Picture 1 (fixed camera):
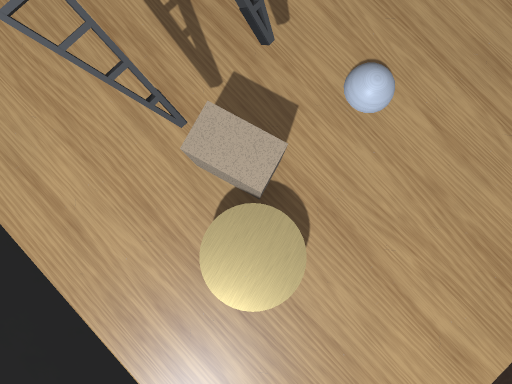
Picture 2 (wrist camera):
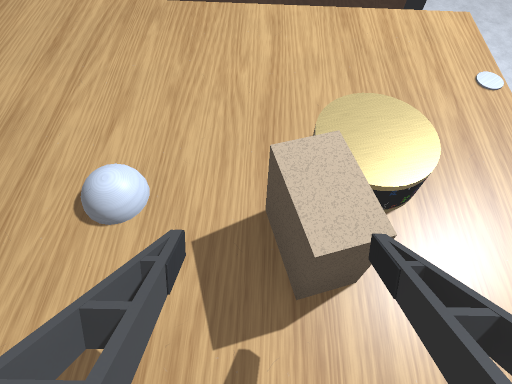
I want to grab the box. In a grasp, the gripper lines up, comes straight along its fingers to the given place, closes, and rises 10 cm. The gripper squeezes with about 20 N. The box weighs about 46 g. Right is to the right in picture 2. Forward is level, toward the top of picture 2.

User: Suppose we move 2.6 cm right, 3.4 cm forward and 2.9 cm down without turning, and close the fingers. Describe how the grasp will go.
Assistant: It's held firmly, and lifts cleanly.
